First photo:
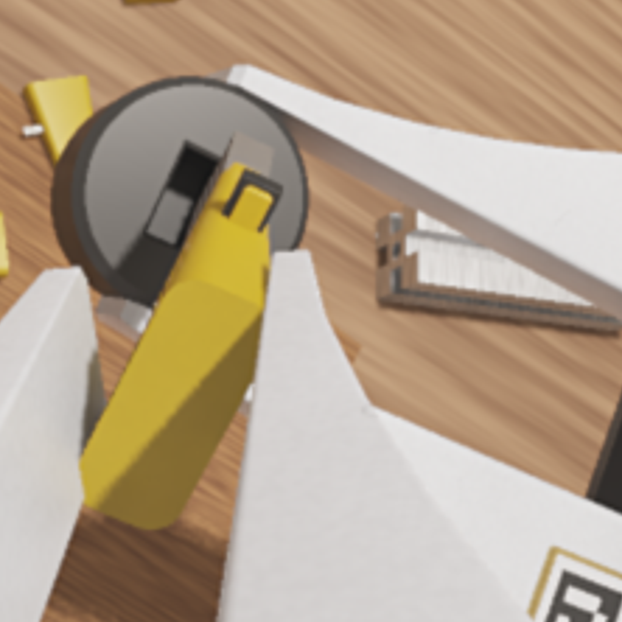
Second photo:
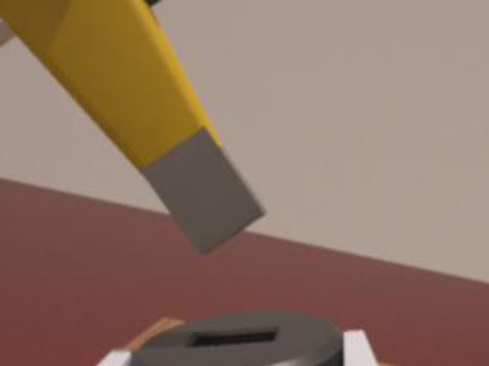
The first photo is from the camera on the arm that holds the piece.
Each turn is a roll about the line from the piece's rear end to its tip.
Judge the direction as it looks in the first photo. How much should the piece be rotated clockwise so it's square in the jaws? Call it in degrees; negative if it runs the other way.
-31.8
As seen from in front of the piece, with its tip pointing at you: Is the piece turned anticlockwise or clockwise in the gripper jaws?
anticlockwise
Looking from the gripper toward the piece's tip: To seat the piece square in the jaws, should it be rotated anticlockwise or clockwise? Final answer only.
anticlockwise
